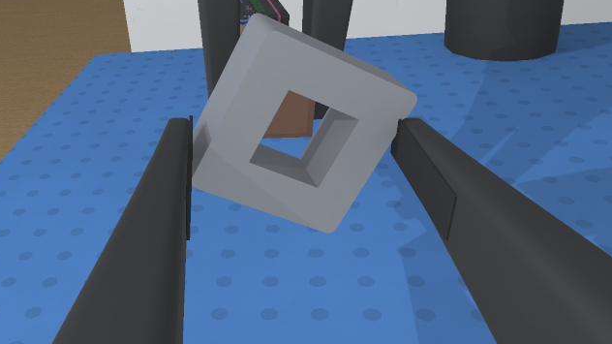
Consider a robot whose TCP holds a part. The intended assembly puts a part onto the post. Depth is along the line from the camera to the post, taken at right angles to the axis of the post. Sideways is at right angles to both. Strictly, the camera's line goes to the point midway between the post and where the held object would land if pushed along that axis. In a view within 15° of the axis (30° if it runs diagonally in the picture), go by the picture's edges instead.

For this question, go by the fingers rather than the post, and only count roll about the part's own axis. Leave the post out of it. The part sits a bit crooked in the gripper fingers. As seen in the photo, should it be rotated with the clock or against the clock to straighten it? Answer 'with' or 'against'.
against

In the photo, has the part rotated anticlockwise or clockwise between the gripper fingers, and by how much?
It has rotated 26° clockwise between the fingers.

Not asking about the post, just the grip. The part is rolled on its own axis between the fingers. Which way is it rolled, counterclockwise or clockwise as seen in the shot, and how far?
Clockwise, 26°

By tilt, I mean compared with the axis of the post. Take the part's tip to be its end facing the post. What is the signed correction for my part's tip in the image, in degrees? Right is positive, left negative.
5°

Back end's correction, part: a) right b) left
b

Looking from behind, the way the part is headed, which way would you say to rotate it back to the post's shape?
Counterclockwise.

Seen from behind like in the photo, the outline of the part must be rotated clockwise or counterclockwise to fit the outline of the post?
counterclockwise

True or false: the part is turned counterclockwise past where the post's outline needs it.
False

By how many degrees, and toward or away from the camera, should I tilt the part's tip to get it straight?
2 degrees, away from the camera.
